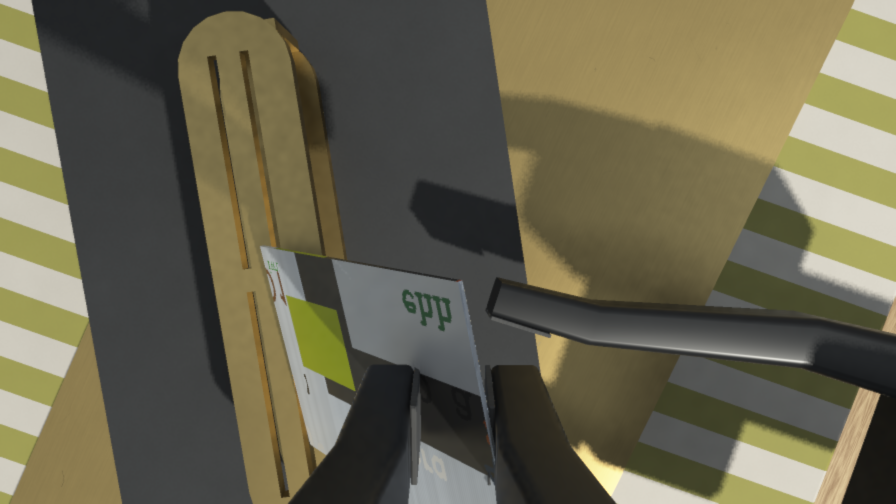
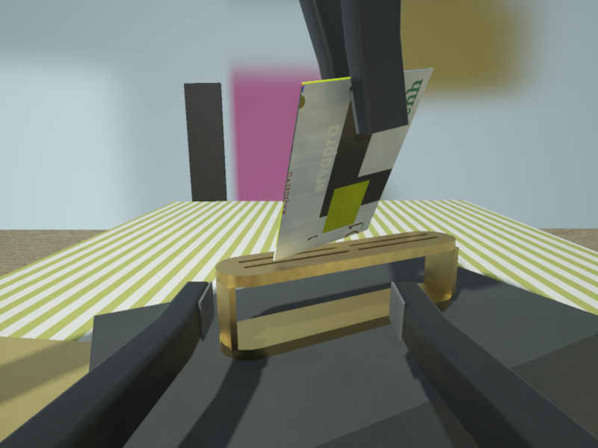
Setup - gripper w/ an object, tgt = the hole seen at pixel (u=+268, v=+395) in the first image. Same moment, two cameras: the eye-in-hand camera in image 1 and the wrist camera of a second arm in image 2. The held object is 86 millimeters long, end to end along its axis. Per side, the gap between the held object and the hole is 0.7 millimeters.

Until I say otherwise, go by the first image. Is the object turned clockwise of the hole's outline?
No.

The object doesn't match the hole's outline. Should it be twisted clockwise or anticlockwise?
clockwise

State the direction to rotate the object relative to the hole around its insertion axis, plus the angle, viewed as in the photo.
clockwise, 5°

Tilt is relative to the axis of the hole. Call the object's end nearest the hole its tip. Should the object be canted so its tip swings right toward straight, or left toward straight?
Right

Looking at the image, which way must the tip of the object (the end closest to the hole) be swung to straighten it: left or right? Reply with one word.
right

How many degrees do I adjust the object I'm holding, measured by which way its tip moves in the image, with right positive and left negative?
35°

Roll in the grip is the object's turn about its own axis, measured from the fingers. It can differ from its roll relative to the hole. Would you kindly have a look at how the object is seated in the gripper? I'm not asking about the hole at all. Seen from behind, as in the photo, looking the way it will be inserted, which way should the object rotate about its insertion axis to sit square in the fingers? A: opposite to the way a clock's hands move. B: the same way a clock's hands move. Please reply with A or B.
B

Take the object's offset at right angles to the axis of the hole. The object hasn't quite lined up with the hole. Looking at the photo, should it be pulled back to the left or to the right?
It should be pulled back to the left.

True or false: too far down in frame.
False

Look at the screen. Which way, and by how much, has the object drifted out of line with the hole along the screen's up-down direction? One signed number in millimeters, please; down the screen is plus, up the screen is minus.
-14 mm
